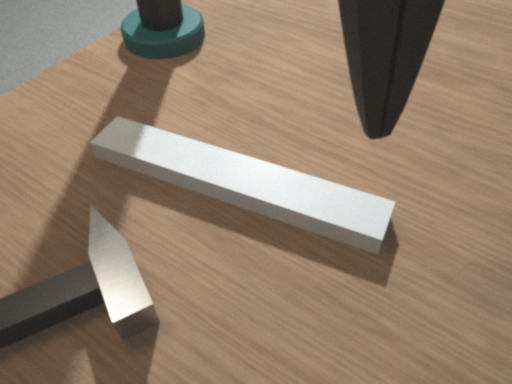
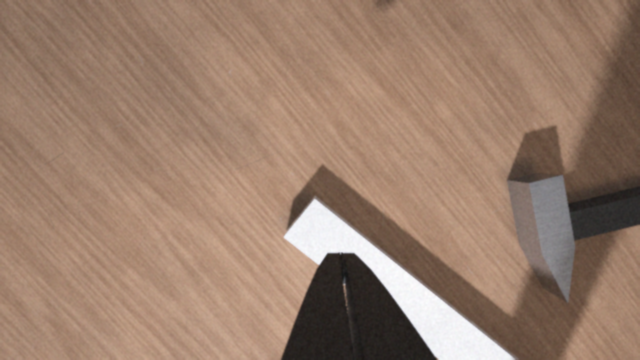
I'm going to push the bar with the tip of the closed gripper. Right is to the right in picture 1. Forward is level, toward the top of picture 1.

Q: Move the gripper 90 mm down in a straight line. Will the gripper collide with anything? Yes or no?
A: Yes
